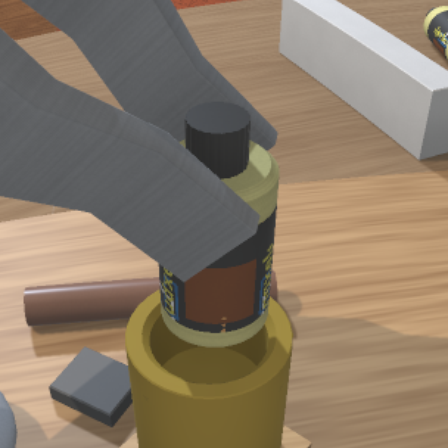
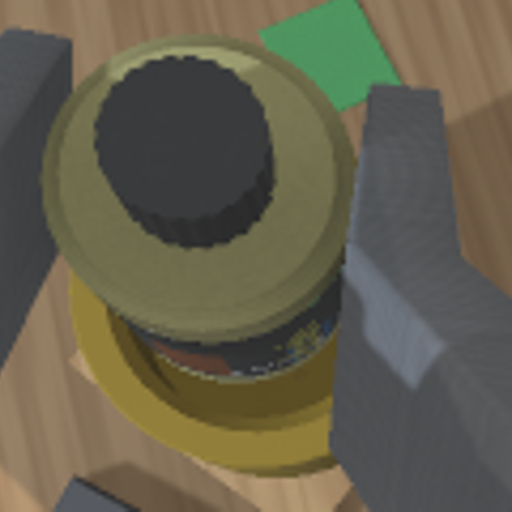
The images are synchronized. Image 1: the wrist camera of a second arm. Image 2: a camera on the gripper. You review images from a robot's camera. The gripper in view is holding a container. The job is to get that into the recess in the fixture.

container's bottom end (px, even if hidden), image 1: (214, 313)
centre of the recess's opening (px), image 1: (209, 332)
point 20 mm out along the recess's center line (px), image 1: (208, 279)
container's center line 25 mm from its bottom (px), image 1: (215, 242)
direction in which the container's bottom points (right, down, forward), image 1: [-0.05, 0.64, 0.77]
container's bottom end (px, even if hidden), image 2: (236, 271)
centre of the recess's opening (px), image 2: (250, 291)
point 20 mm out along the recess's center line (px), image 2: (239, 263)
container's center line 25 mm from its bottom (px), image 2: (218, 229)
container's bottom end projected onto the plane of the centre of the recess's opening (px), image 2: (239, 280)
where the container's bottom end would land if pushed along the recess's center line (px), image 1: (214, 329)
